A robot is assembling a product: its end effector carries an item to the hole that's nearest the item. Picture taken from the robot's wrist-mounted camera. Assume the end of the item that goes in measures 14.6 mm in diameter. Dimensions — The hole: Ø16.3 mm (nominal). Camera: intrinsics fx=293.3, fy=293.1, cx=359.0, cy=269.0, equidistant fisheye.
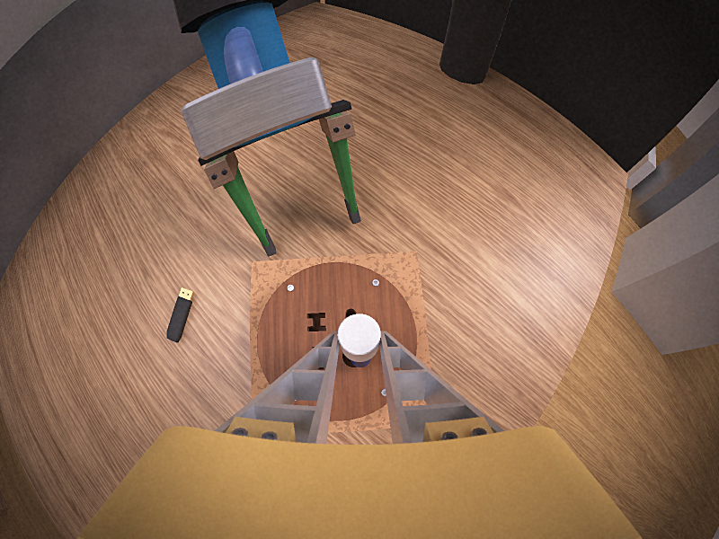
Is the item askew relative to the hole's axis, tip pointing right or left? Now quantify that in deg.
1.9 deg right

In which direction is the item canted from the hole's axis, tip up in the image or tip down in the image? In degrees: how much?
9.8 deg down

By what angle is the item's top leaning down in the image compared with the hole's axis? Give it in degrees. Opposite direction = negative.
-9.8

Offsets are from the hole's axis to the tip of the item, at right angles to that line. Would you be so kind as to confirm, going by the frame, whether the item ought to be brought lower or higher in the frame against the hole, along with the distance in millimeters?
Higher, 1.2 mm

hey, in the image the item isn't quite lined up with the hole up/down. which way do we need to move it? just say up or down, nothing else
up
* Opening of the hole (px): [353, 356]
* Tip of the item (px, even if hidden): [360, 357]
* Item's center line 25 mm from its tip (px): [360, 350]
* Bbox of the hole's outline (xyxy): [342, 345, 365, 367]
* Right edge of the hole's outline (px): [365, 356]
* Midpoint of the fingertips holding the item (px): [359, 337]
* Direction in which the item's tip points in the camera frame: [0.02, 0.47, 0.88]
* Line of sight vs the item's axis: 11.0 deg

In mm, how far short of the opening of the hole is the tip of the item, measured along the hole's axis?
Unclear from nearly end-on: roughly 0 to 7 mm. A side view would help.
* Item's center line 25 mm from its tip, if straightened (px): [361, 357]
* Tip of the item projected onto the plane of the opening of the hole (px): [360, 357]
